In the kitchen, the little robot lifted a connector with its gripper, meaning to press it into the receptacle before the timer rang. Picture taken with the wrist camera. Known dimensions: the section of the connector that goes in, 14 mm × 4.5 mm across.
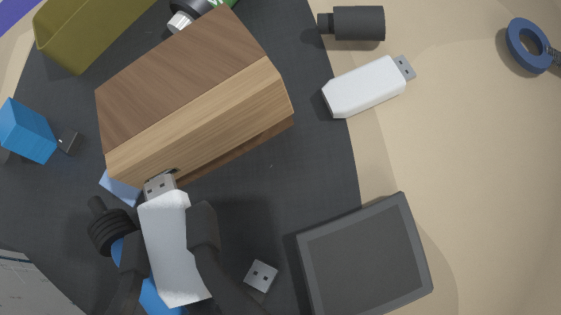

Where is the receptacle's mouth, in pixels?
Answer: x=160, y=176

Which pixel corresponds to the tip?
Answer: x=156, y=180

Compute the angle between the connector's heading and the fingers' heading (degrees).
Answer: 30°

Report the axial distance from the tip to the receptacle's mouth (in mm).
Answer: 1 mm

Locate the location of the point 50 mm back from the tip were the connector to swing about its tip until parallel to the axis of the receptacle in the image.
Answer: x=192, y=300

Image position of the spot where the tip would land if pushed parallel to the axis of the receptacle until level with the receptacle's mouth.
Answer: x=155, y=177

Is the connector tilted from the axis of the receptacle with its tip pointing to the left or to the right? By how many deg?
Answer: right, 1°
